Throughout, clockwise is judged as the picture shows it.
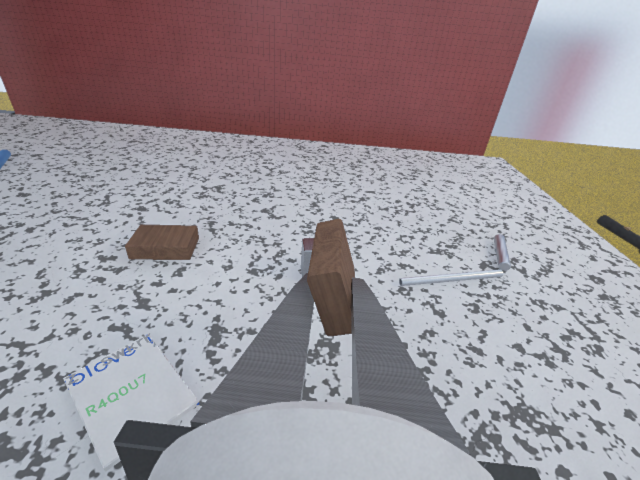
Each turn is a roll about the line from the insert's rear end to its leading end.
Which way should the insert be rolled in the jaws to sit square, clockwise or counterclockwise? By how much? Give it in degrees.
19 degrees clockwise
